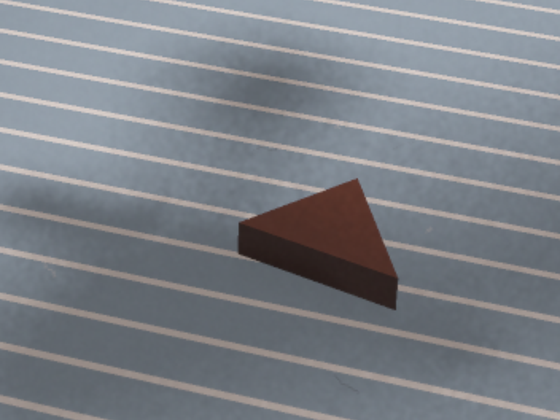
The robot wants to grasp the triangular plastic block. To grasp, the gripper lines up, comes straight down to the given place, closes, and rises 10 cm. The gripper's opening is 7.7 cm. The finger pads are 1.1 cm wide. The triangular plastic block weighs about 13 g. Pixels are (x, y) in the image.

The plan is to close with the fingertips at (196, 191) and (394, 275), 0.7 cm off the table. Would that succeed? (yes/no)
no
